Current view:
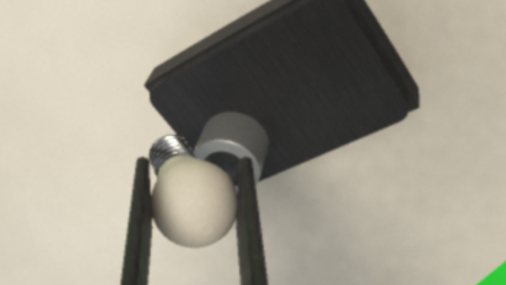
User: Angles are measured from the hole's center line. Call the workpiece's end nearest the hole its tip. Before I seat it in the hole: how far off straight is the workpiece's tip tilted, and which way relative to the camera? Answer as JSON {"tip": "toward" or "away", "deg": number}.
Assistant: {"tip": "away", "deg": 16.7}
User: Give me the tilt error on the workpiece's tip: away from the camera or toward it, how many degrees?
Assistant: Away from the camera, 16.7°
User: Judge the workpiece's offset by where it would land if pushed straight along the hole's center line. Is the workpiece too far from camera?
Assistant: No
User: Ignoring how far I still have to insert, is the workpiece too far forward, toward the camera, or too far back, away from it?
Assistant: It's too far forward.
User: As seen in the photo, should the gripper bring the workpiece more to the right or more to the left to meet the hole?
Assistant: It should bring it more to the right.
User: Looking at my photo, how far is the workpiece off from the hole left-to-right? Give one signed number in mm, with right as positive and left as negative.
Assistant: -16.5 mm
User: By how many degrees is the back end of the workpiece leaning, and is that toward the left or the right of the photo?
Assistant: 27.2°, toward the right.
